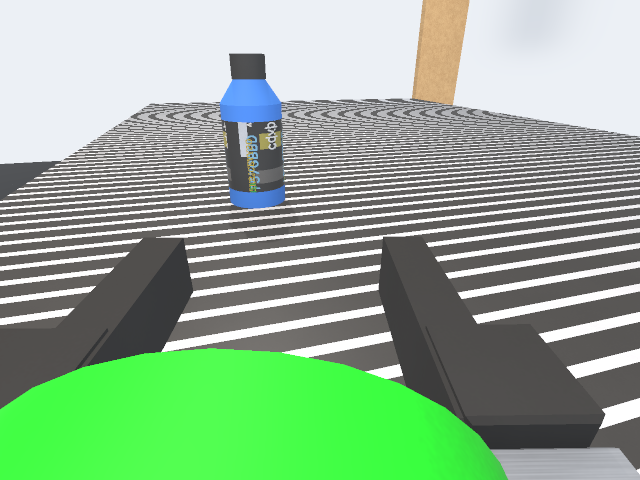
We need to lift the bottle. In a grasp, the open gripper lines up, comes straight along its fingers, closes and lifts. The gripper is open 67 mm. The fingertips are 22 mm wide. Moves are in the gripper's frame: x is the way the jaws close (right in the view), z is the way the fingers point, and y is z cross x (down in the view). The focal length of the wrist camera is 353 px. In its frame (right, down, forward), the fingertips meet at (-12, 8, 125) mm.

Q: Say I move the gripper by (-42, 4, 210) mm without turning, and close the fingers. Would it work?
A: Yes.

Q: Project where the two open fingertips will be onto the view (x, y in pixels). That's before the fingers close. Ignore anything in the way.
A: (216, 148) and (292, 148)

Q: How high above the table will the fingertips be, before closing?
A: 48 mm

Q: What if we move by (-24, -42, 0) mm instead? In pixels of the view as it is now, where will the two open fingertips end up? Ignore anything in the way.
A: (86, 142) and (310, 142)

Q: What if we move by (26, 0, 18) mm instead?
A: (269, 240) and (436, 239)
